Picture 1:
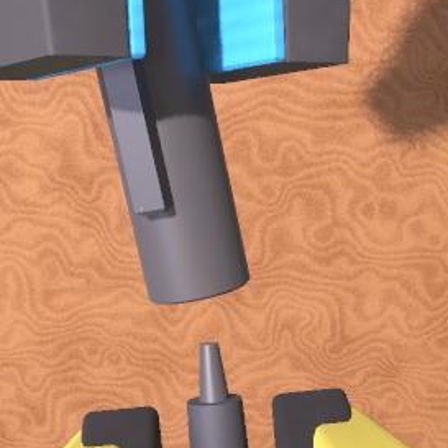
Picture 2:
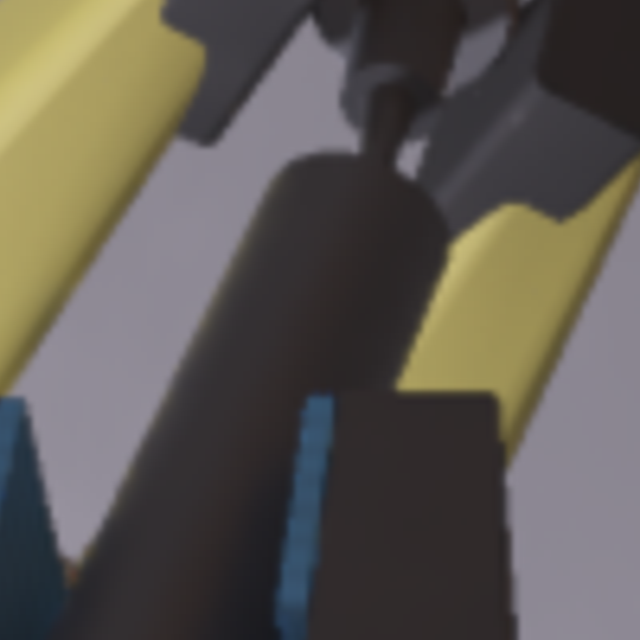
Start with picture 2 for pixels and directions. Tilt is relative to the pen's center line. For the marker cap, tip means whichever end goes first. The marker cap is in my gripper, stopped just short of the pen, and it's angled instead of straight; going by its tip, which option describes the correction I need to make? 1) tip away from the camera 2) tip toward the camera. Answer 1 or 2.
1
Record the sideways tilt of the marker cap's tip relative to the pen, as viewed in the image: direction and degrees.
Right, 8°
